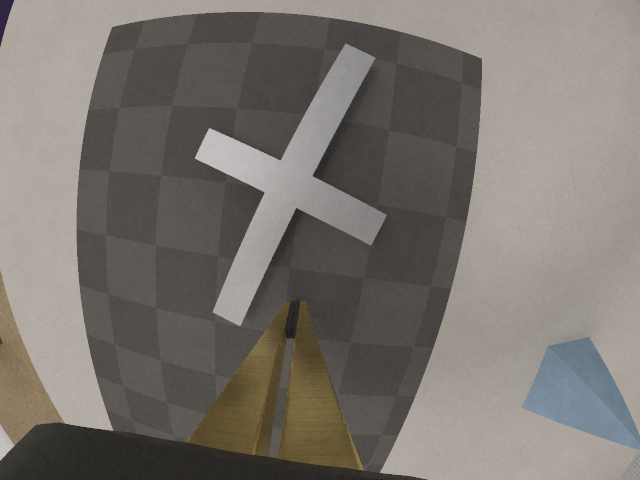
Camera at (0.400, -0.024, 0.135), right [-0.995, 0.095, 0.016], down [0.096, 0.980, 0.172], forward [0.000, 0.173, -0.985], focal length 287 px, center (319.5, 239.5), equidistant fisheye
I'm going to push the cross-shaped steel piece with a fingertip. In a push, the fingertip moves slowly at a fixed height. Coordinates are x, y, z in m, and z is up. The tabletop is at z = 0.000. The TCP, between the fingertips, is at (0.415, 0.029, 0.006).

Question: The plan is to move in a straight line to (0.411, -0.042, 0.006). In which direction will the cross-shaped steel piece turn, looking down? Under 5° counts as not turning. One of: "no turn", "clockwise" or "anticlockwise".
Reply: no turn

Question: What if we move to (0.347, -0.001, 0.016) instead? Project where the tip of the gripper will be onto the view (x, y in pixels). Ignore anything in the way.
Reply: (438, 231)

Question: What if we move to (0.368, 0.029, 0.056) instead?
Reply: (429, 345)
